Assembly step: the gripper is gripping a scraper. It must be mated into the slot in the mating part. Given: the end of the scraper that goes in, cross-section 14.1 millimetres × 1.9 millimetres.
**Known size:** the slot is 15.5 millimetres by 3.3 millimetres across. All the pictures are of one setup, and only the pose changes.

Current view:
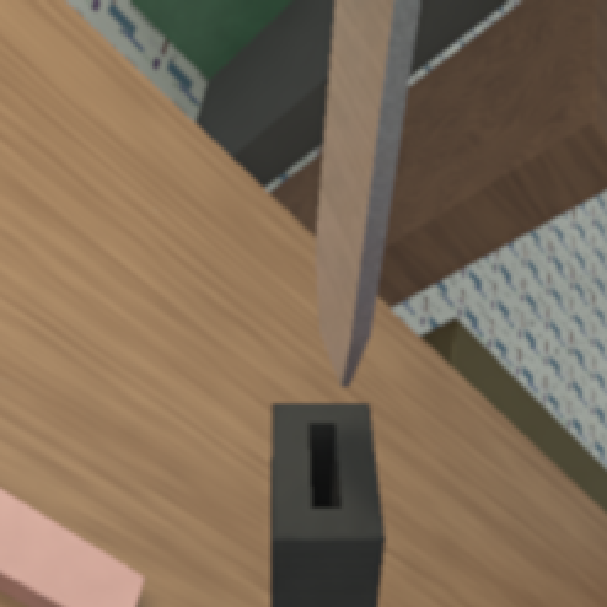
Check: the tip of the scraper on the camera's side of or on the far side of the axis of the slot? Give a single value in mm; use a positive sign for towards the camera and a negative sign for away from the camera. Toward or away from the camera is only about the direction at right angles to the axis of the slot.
-1.4

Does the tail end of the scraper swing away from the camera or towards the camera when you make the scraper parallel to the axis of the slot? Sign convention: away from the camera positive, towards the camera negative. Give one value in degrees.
7

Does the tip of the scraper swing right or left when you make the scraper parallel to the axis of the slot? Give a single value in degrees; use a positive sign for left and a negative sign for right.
-3
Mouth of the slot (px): (324, 463)

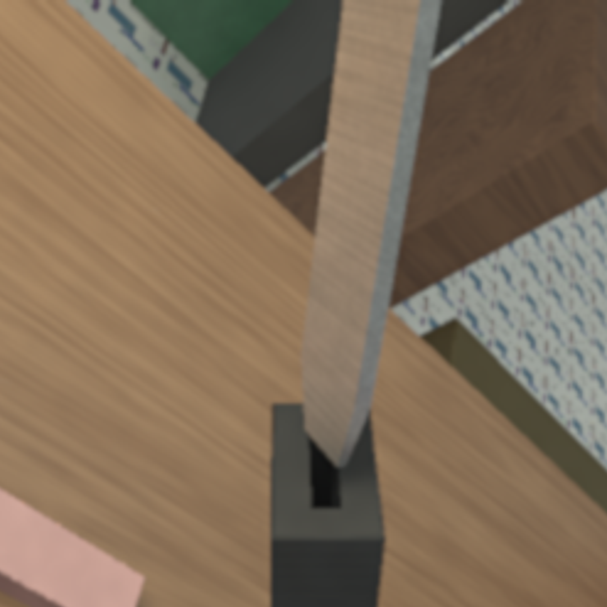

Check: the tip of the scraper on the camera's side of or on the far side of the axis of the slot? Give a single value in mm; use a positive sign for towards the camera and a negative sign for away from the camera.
-0.5

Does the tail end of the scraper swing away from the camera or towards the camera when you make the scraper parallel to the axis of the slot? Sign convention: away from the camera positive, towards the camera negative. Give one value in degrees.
-11

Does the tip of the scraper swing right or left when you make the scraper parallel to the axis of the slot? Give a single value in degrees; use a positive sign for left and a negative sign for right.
-5
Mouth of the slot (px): (324, 463)

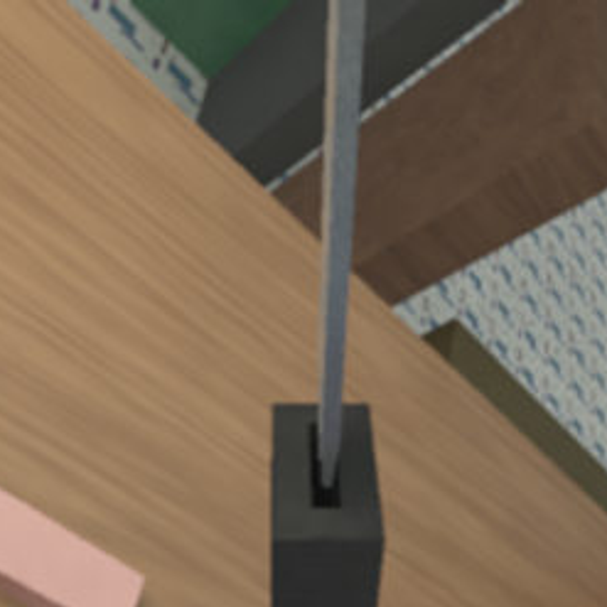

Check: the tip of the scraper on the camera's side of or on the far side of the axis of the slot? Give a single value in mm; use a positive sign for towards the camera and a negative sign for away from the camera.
0.0

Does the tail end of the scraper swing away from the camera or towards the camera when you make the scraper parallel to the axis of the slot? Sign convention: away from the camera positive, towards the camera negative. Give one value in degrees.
0

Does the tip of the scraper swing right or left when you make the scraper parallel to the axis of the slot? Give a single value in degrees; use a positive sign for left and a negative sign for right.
0
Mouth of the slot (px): (324, 463)

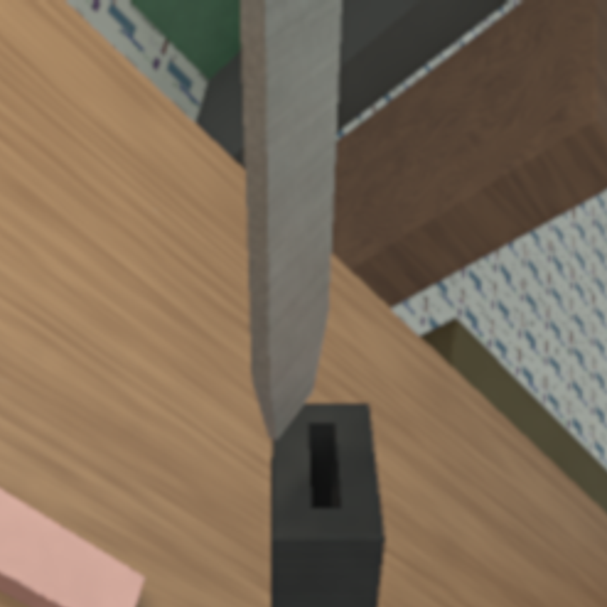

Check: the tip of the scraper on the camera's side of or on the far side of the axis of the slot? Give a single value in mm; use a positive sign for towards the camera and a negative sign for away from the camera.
3.2

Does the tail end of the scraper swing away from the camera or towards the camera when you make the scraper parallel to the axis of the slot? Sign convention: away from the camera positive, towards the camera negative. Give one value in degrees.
0

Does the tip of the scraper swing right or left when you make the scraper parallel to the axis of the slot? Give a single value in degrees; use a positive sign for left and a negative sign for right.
0
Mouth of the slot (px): (324, 463)

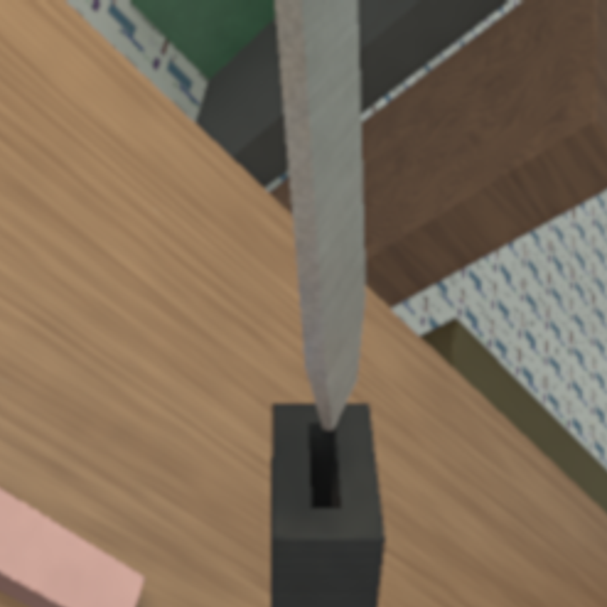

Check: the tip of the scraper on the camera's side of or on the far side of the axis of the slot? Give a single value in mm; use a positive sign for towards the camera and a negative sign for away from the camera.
4.3

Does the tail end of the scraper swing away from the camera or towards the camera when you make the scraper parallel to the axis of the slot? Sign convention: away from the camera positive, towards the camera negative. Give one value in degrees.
-2

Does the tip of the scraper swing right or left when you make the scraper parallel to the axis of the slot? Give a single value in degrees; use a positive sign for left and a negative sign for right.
5
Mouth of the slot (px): (324, 463)

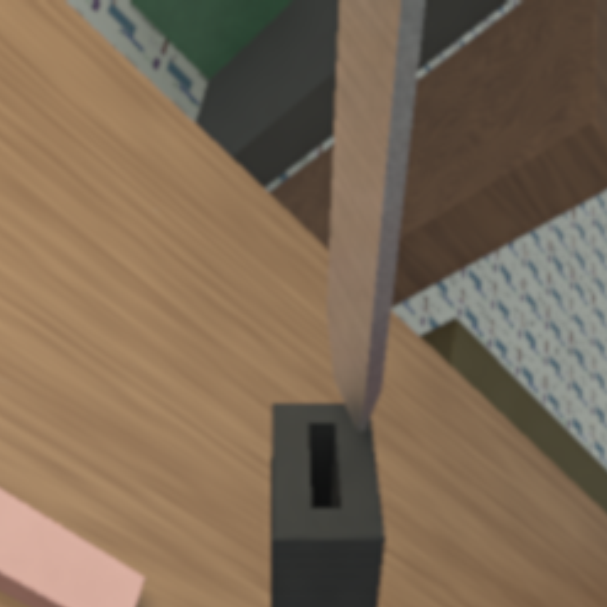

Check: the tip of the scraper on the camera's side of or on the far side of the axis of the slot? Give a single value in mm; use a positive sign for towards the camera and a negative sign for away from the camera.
-9.2

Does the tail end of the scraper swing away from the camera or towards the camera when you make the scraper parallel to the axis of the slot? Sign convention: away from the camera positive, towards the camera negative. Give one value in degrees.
8
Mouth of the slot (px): (324, 463)
